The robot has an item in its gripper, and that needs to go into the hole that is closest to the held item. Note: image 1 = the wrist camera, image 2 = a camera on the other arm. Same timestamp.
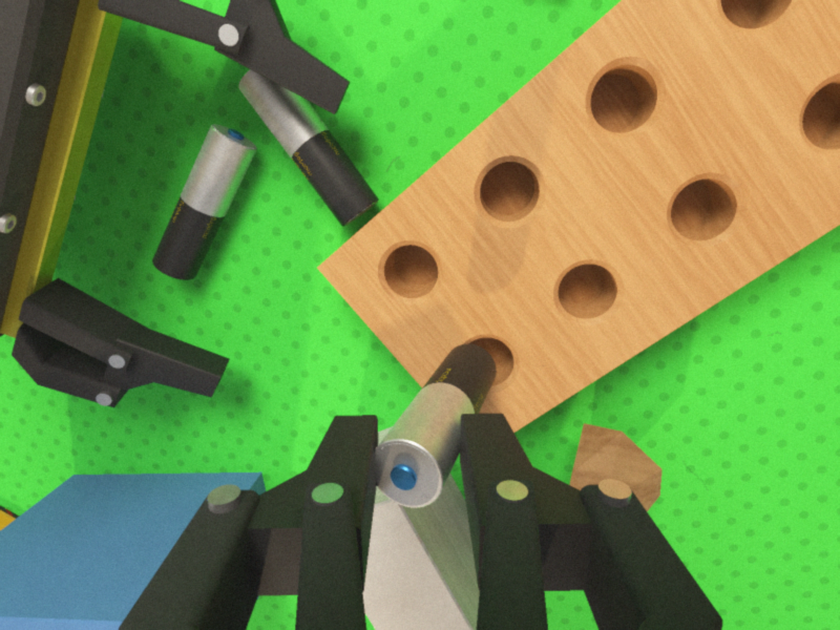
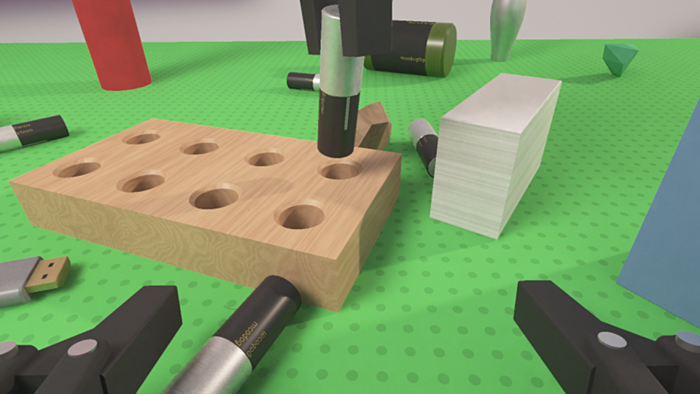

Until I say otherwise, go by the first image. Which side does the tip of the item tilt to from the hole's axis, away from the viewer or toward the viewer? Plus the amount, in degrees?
1 degree toward
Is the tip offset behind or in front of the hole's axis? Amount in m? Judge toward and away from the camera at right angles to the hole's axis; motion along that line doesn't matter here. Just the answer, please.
0.0037 m in front
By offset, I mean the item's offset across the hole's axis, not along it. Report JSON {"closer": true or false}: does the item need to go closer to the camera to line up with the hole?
{"closer": false}
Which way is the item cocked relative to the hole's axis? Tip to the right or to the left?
Right
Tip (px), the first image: (470, 367)
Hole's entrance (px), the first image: (486, 364)
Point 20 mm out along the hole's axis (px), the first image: (486, 395)
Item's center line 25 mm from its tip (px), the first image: (444, 410)
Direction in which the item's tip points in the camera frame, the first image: [0.33, -0.28, 0.90]
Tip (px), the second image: (335, 148)
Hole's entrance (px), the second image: (339, 168)
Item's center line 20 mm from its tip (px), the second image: (339, 101)
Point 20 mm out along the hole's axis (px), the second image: (338, 122)
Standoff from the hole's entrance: 0.0118 m
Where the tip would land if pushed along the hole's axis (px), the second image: (336, 175)
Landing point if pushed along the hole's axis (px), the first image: (472, 351)
